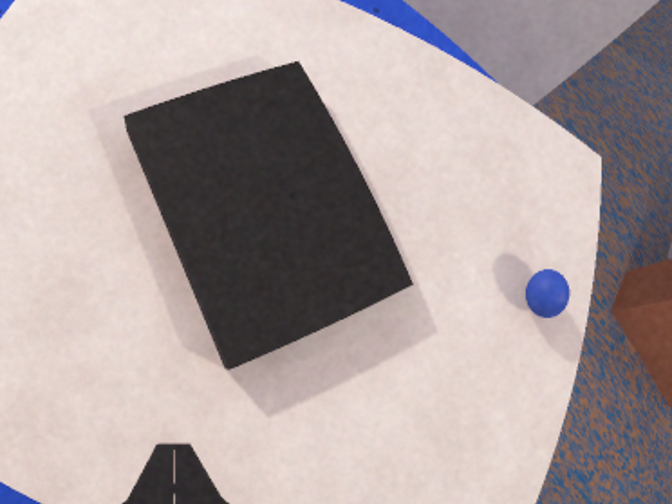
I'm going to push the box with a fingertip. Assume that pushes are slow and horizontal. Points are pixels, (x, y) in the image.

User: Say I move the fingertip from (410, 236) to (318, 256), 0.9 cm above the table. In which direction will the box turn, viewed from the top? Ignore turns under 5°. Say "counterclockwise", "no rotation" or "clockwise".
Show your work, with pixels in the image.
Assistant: In the image, it goes mostly left.
The center of mass is at (267, 202).
The push's line passes below the center of mass.
Pushing left, below the center of mass, turns it clockwise.
Answer: clockwise
